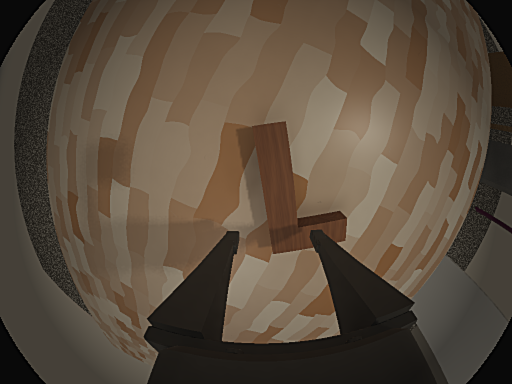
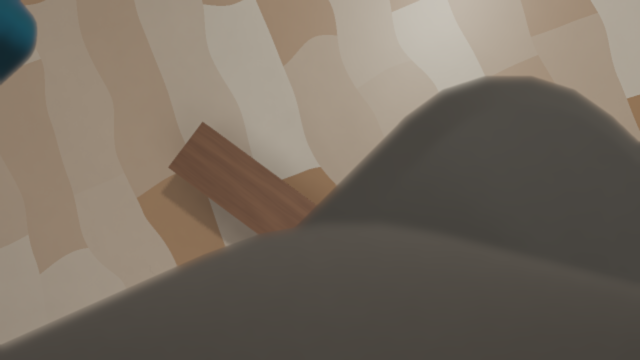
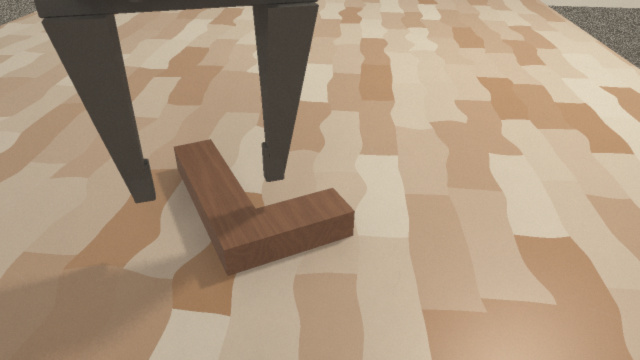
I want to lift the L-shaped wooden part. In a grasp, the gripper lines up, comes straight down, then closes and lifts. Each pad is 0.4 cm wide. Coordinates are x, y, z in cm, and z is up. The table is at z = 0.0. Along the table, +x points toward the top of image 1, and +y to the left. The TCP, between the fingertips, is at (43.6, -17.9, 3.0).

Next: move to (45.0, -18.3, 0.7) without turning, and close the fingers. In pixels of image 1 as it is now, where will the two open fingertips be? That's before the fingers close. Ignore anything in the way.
(247, 204) and (309, 204)

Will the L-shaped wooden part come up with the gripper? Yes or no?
Yes

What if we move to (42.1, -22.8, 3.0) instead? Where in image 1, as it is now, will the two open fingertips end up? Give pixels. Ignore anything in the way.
(306, 251) and (362, 245)

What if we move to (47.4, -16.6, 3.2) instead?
(216, 183) and (297, 182)

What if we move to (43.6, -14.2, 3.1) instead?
(190, 233) and (258, 235)

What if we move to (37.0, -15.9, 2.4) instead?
(222, 288) and (275, 289)

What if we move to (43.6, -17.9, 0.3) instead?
(243, 218) and (302, 217)

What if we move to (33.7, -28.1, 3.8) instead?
(340, 312) and (377, 303)
